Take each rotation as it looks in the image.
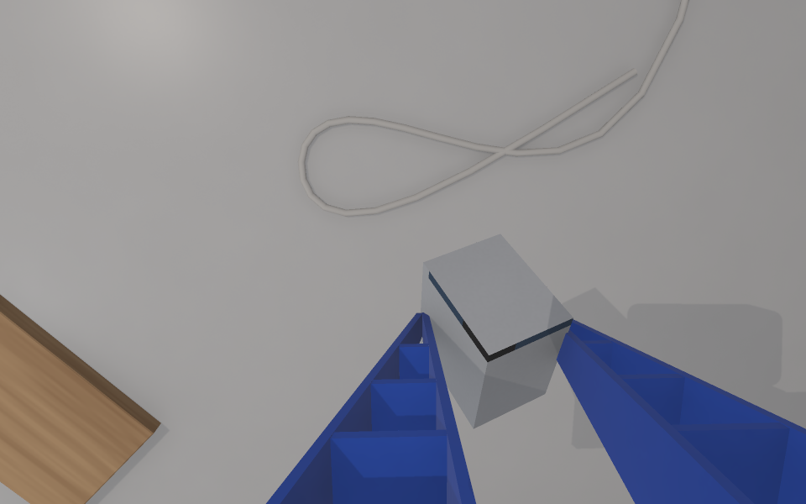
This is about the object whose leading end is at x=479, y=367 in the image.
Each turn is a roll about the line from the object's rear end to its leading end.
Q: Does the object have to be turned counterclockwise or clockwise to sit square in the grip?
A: clockwise

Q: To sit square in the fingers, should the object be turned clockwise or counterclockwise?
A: clockwise
